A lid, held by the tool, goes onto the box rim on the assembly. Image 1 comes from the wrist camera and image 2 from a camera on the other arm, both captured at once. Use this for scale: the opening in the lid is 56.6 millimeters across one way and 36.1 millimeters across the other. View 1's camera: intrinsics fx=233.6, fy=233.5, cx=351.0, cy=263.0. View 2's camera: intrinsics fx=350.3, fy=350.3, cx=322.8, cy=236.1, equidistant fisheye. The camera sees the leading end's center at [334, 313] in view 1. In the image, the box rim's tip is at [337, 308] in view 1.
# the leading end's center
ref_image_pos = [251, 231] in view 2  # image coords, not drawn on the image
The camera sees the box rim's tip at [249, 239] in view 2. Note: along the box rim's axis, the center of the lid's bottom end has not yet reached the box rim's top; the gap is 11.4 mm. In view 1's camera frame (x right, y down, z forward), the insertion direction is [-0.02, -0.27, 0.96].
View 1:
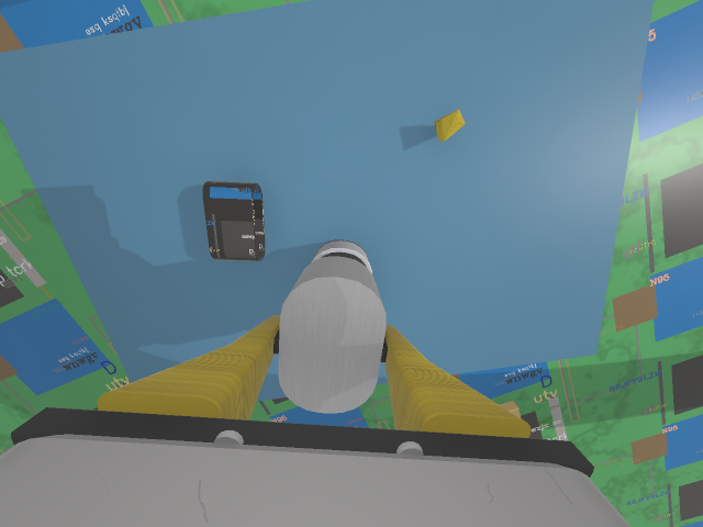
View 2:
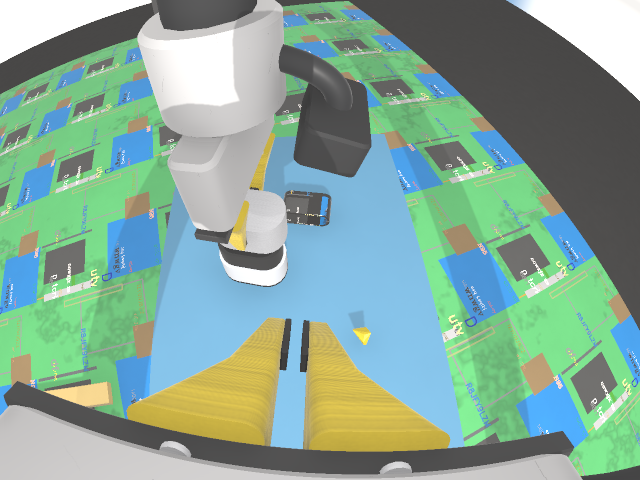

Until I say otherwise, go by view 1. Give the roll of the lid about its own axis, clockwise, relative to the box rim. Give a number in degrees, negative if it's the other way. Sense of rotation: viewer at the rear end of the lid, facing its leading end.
0
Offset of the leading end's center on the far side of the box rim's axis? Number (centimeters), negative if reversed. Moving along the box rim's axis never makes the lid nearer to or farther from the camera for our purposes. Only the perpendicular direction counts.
-0.30
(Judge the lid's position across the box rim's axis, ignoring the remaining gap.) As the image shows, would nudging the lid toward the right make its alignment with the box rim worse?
No
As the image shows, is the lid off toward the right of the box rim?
No
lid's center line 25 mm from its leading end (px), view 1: [331, 343]
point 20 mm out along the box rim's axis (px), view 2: [246, 226]
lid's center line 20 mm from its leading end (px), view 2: [248, 216]
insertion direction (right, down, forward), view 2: [-0.04, 0.55, 0.83]
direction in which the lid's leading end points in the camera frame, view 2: [-0.04, 0.56, 0.83]
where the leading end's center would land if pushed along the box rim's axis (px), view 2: [253, 239]
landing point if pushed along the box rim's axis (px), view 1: [335, 303]
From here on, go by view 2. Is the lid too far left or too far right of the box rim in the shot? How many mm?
Right, 3.2 mm
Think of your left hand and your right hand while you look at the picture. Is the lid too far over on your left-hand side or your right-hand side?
It's too far over on the right-hand side.
